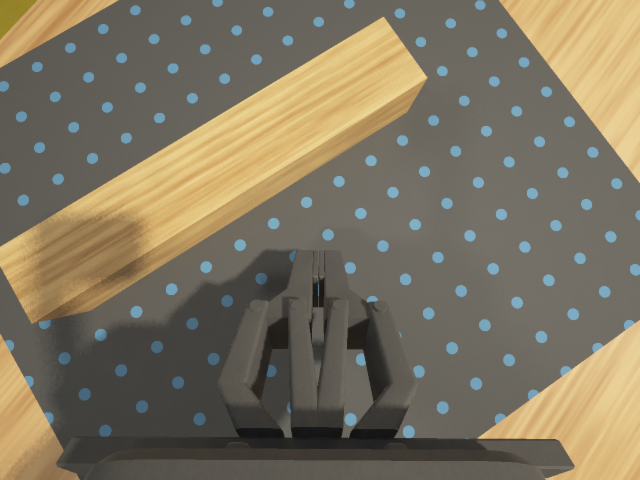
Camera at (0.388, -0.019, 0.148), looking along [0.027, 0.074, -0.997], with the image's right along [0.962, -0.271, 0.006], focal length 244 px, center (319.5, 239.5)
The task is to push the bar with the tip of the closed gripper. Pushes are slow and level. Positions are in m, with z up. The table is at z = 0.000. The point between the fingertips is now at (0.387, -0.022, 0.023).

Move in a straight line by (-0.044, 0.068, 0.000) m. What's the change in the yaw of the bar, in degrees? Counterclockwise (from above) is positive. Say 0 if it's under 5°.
-17
